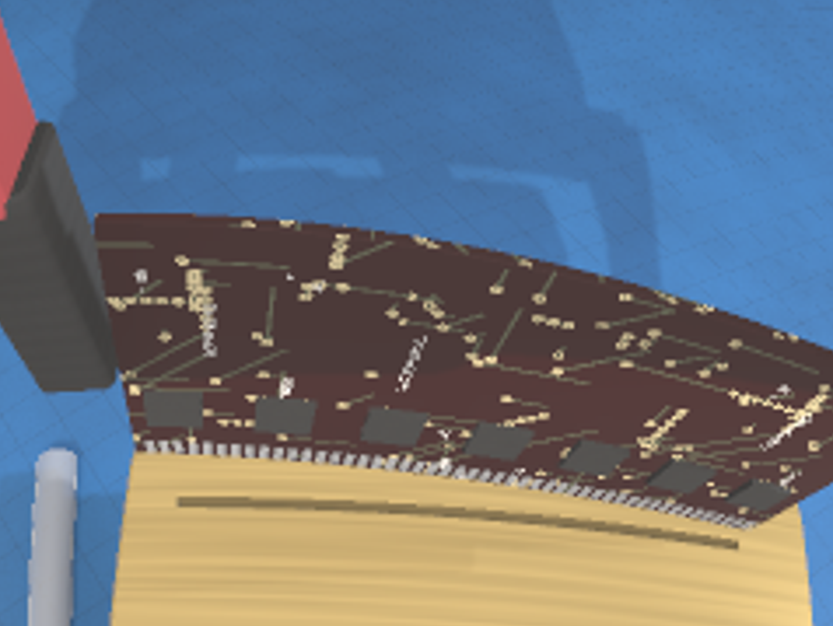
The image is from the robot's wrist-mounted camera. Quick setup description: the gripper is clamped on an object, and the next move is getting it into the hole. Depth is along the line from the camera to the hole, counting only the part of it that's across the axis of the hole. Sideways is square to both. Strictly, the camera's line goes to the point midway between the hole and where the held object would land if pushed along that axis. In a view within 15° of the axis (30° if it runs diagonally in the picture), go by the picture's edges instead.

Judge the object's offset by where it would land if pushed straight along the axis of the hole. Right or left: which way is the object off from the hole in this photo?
It's off to the left.
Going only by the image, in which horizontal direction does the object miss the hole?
Leftward
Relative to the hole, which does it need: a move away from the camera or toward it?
away
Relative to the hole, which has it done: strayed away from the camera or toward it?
toward
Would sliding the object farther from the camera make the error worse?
No
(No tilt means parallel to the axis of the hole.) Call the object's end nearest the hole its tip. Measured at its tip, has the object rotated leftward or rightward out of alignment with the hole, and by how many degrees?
Leftward, 7°
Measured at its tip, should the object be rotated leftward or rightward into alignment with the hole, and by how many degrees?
Rightward, 7°
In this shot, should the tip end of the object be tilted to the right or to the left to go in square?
It should be tilted to the right.
